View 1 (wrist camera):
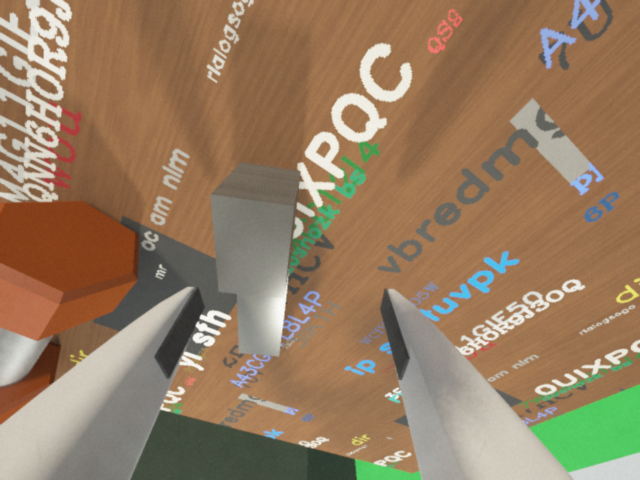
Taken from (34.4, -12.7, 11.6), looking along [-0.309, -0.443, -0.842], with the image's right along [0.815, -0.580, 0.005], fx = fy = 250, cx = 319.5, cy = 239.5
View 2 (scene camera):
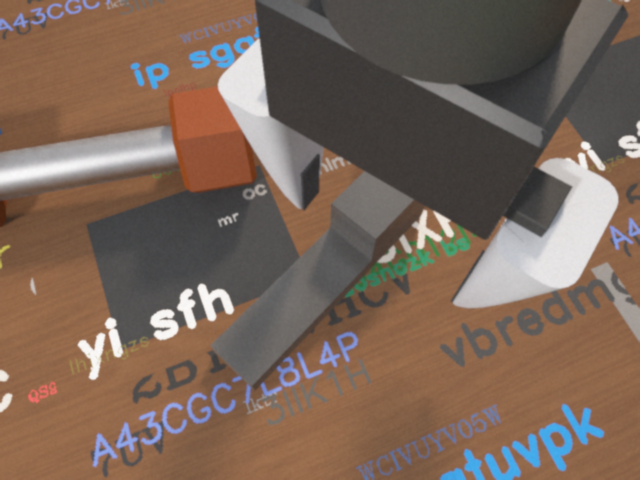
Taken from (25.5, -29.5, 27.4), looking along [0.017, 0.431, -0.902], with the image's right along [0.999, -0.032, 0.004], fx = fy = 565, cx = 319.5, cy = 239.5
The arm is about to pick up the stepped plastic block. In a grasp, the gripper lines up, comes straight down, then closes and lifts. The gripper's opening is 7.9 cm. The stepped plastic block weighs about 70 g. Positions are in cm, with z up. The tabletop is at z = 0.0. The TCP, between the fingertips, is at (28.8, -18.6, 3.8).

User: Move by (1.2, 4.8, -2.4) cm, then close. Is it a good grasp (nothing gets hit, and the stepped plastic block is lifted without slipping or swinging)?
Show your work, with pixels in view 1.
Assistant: Open fingertips: (153, 175) and (342, 179)
Their height above the table: 1.4 cm
Way in: clear.
The fingers overlap it by 2.5 cm from their tips.
Width at the pads: 2.7 cm
Once gripped, the pads press on it head-on.
Weight: about 70 g
Center of mass: (262, 264), 4.5 cm horizontally from the middle of where it's gripped
The pads can hold that.
Answer: Yes

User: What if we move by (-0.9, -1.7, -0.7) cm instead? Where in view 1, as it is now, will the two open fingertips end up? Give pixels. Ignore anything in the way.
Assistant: (222, 314) and (379, 316)

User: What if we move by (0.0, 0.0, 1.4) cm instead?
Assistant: (188, 322) and (389, 324)
